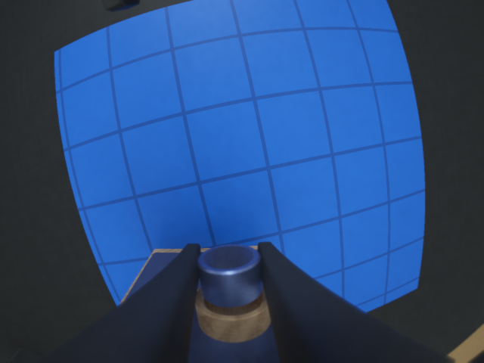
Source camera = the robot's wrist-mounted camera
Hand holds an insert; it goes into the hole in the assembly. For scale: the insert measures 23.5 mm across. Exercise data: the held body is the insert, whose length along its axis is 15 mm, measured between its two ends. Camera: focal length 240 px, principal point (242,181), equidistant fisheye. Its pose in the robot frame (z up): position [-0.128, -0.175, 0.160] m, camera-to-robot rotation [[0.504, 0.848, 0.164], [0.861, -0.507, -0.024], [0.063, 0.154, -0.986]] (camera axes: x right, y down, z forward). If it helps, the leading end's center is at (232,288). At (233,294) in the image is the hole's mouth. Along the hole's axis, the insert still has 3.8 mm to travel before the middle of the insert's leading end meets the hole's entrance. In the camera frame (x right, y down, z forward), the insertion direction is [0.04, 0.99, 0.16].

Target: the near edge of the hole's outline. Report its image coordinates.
(234,313)
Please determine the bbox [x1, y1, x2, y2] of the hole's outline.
[203, 279, 263, 313]
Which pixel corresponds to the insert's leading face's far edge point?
(231,273)
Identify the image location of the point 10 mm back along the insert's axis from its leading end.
(229,267)
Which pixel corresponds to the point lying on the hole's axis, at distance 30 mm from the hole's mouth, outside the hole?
(228,225)
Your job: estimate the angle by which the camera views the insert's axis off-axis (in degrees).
55°
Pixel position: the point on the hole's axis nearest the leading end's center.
(232,287)
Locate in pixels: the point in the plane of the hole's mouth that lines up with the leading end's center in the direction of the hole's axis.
(232,296)
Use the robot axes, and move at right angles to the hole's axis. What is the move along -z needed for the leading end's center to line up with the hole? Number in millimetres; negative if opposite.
+1.2
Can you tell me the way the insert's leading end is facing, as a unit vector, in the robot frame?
[0.90, -0.44, 0.00]
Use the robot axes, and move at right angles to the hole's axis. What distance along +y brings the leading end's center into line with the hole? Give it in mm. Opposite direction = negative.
+0.2
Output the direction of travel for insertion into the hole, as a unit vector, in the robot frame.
[0.88, -0.47, 0.00]
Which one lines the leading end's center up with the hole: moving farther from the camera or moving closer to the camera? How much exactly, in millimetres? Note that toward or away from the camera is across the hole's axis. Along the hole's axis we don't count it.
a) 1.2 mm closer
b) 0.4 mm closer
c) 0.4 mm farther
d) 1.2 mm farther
d
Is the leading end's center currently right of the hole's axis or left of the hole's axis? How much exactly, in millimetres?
Left, 0.3 mm
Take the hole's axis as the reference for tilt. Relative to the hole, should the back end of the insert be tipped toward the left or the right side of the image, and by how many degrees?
Toward the right side, 2 degrees
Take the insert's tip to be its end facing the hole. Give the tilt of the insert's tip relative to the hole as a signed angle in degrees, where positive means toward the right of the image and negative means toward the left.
+2°
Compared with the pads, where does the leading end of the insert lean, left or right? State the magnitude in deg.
Right, 4°
